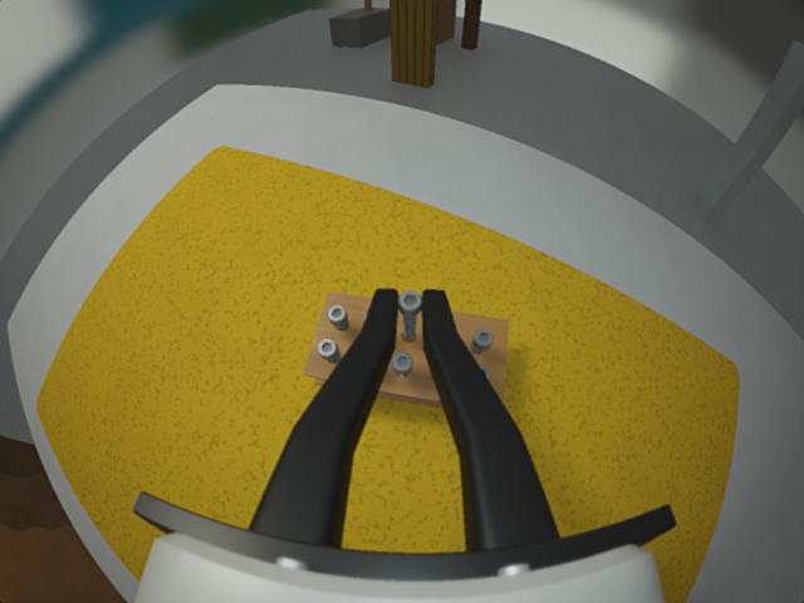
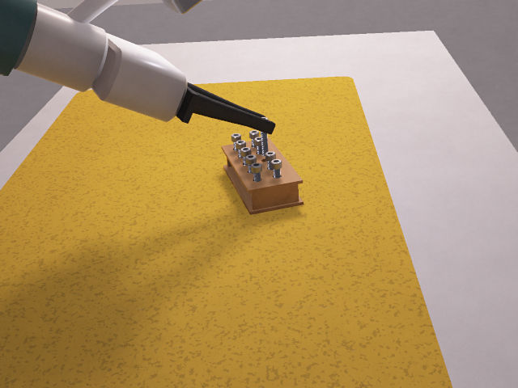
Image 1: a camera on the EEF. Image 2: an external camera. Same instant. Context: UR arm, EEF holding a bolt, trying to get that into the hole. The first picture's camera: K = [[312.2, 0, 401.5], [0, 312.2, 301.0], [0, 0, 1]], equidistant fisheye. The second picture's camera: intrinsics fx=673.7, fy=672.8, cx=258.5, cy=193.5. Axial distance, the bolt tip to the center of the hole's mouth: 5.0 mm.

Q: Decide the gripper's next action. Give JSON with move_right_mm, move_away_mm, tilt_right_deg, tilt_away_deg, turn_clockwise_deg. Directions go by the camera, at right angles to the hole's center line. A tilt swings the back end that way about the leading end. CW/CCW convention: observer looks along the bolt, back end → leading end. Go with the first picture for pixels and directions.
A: {"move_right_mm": -0.1, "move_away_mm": 0.0, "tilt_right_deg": 0, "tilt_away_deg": 0, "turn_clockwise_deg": 0}
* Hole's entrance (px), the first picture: [409, 336]
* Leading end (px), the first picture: [409, 332]
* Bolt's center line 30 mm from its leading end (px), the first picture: [410, 305]
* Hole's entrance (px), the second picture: [265, 160]
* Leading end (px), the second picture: [265, 155]
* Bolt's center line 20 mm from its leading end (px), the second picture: [263, 134]
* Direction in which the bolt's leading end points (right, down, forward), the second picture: [0.06, 0.88, 0.47]
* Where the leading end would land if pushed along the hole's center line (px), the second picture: [265, 160]
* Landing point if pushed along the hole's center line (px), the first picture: [409, 336]
